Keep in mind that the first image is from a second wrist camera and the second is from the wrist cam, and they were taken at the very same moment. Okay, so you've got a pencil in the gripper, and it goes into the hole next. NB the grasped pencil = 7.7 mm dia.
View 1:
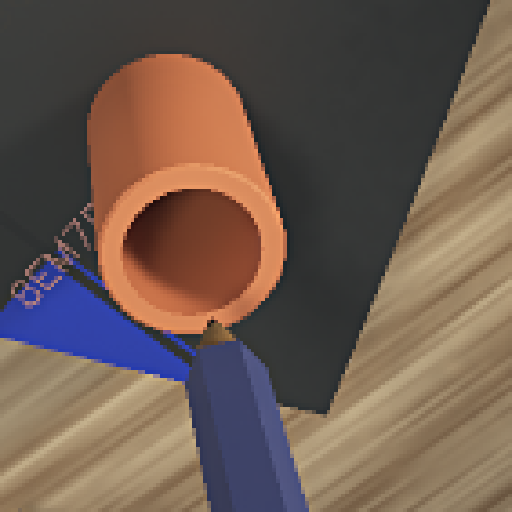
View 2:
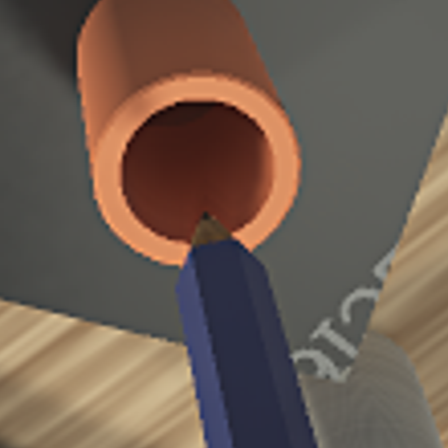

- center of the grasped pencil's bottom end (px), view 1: [211, 321]
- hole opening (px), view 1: [192, 252]
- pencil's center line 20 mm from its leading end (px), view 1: [235, 414]
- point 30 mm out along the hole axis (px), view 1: [221, 392]
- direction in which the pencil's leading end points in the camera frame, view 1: [-0.05, -0.26, 0.96]
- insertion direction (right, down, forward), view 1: [-0.05, -0.31, 0.95]
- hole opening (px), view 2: [197, 172]
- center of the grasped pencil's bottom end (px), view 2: [205, 215]
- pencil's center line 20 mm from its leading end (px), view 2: [231, 322]
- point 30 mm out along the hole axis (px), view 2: [235, 303]
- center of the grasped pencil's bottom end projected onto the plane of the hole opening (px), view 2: [189, 161]
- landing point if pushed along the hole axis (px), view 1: [199, 262]
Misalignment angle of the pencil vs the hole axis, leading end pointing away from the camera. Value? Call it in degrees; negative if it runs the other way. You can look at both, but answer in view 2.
-3
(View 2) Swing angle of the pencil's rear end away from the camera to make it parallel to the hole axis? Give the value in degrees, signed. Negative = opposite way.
-3
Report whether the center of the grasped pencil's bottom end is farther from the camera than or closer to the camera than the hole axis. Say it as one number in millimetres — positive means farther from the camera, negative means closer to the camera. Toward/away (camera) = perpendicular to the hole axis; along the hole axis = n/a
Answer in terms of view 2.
-1
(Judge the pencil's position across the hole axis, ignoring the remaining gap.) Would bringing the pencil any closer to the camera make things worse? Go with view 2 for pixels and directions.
Yes
